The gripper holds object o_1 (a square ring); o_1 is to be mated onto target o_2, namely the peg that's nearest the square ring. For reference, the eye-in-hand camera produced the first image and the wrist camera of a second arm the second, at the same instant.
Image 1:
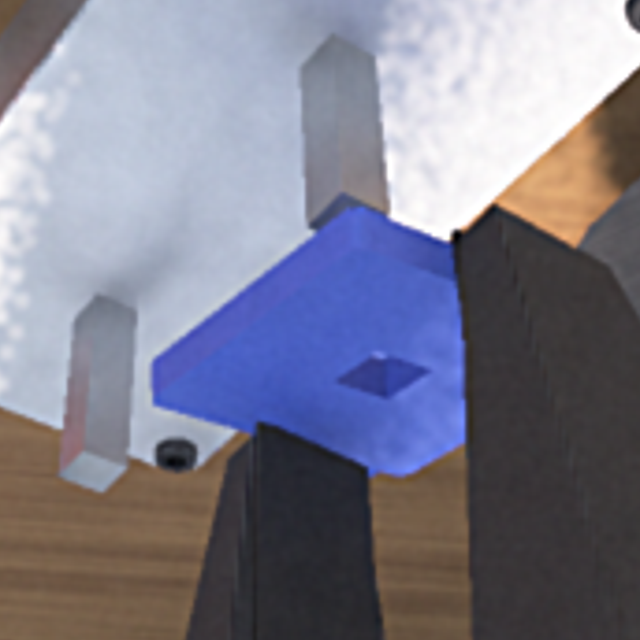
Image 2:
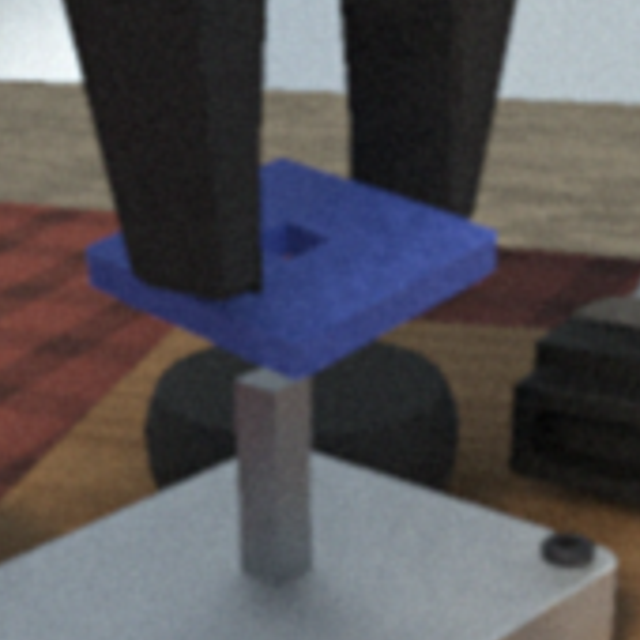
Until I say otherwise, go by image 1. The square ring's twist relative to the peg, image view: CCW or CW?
CW
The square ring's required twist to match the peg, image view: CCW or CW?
CCW
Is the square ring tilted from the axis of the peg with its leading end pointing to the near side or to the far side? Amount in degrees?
near side, 10.3 degrees
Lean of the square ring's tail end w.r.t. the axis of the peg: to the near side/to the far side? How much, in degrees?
far side, 10.3 degrees
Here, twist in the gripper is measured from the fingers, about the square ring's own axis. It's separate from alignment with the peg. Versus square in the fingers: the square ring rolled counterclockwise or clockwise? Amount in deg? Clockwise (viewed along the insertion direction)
clockwise, 0.7 degrees
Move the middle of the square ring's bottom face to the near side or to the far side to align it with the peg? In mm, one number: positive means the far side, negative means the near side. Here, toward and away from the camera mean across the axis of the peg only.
-2.9
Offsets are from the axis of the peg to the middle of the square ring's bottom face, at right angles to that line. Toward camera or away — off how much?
2.9 mm away from the camera.
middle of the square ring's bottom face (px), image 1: (378, 335)
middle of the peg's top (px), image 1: (348, 221)
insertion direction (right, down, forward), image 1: [-0.01, -0.71, 0.70]
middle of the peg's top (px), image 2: (272, 378)
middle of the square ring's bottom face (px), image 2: (288, 277)
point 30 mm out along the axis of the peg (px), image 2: (267, 141)
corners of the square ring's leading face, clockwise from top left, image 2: (83, 284), (280, 190), (500, 269), (297, 384)
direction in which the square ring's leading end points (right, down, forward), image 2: [0.09, 0.83, 0.55]
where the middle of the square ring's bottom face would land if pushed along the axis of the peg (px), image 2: (289, 386)
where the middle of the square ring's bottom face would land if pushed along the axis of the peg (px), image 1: (370, 238)
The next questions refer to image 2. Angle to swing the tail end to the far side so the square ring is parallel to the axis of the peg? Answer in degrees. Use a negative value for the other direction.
10.3
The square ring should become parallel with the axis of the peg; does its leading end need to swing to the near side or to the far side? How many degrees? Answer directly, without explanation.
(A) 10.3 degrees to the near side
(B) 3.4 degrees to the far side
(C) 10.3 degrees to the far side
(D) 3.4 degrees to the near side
A
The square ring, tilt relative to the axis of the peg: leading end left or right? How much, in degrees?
left, 0.7 degrees
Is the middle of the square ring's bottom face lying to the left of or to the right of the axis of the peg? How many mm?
right, 2.2 mm
